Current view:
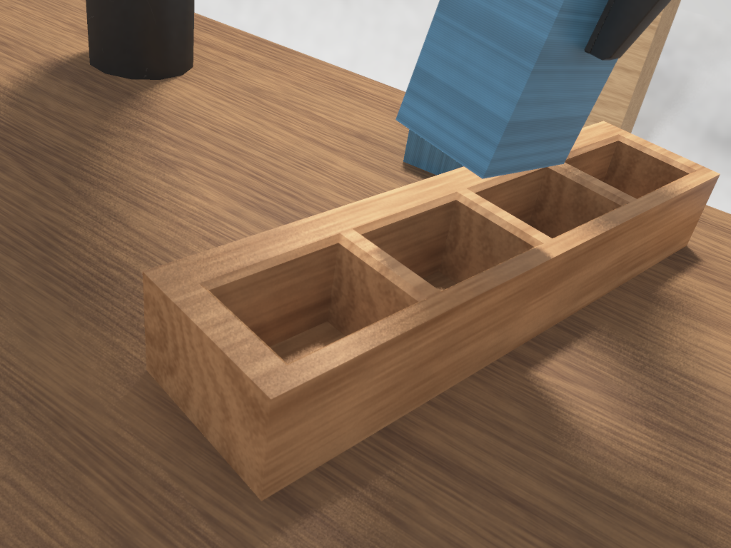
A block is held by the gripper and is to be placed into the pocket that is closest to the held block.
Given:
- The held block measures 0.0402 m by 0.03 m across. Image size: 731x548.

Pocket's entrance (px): [450, 236]
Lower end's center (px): [482, 142]
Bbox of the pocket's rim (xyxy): [360, 195, 536, 286]
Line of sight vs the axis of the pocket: 59.7°
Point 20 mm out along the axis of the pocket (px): [465, 173]
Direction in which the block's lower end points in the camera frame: [-0.31, 0.80, 0.52]
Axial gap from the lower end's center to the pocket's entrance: 2.81 cm
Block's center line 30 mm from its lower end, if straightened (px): [511, 30]
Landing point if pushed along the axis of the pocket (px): [460, 231]

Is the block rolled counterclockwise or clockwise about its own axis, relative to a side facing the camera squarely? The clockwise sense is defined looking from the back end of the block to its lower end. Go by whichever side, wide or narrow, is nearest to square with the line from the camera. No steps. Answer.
Clockwise

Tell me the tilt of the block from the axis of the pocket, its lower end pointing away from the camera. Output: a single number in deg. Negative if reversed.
-4.2

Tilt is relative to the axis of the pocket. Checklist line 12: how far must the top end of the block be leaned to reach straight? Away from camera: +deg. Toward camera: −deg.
-4.2°

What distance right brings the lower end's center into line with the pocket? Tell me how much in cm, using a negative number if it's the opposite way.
-0.25

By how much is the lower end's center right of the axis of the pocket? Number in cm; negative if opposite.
0.25

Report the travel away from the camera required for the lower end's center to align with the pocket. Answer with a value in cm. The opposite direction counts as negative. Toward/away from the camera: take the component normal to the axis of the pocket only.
-0.39

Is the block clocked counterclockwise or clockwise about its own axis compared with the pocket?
Counterclockwise

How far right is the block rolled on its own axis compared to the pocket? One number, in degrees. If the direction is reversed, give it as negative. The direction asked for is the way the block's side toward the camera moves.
1.9

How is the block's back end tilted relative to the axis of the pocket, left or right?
Right

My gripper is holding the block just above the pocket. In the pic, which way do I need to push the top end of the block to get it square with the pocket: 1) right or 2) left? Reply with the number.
2
